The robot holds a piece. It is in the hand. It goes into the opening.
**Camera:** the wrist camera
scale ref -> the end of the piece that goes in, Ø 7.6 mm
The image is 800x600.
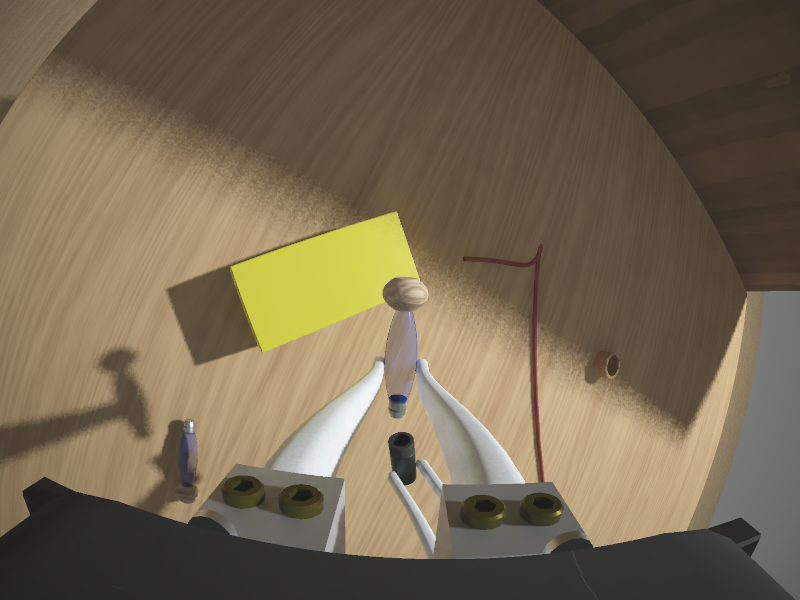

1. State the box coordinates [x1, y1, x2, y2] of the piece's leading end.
[390, 412, 403, 418]
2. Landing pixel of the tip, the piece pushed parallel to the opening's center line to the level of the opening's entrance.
(399, 438)
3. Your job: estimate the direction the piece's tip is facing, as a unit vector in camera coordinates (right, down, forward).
[-0.07, 0.98, 0.18]
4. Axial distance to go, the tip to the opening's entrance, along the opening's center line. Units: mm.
14.2 mm
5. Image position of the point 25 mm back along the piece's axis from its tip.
(400, 360)
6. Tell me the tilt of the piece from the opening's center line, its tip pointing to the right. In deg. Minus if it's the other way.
-8.6
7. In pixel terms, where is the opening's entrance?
(401, 440)
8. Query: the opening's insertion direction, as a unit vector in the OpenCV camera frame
[0.07, 0.90, 0.44]
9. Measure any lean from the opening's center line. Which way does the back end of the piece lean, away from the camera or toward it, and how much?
Away from the camera, 14.9 degrees.
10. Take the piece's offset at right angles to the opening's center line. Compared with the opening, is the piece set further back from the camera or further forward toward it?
Further back
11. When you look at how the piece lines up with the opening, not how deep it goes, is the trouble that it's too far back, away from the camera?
Yes
